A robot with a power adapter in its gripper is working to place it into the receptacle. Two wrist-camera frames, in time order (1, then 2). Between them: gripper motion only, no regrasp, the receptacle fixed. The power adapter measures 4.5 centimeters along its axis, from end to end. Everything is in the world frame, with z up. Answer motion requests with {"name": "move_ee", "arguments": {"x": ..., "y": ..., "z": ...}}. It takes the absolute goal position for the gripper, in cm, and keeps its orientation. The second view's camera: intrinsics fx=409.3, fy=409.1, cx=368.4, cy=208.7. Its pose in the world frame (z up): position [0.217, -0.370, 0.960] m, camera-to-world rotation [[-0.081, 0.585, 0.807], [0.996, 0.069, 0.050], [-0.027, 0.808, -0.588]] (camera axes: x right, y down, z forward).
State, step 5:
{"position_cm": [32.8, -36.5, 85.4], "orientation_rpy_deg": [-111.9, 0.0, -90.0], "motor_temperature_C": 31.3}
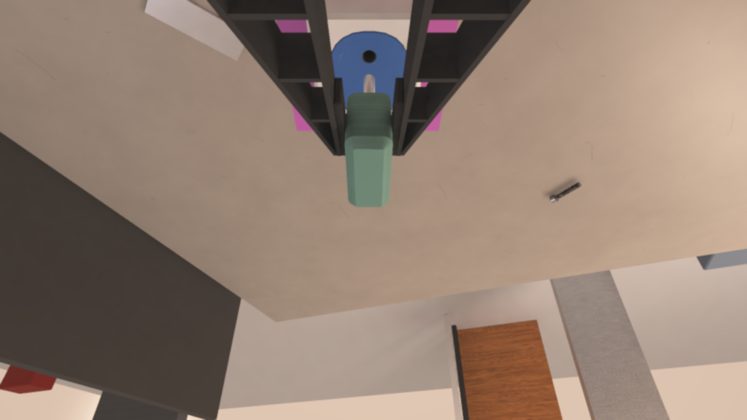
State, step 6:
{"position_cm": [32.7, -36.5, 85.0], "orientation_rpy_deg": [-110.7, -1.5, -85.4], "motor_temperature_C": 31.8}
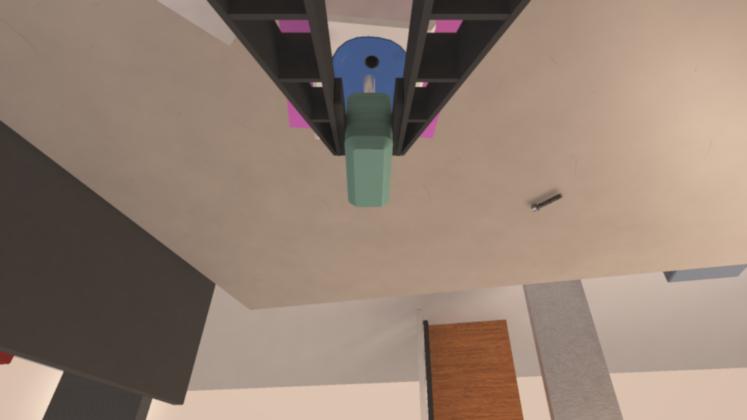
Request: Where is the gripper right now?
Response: [32.7, -36.5, 85.0]
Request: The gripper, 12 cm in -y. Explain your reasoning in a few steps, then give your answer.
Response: Now at [32.7, -36.5, 85.0]
Move by [0.0, -12.0, 0.0]
x: 32.7 + 0.0 = 32.7
y: -36.5 - 12.0 = -48.5
z: 85.0 + 0.0 = 85.0
Answer: {"name": "move_ee", "arguments": {"x": 32.7, "y": -48.5, "z": 85.0}}
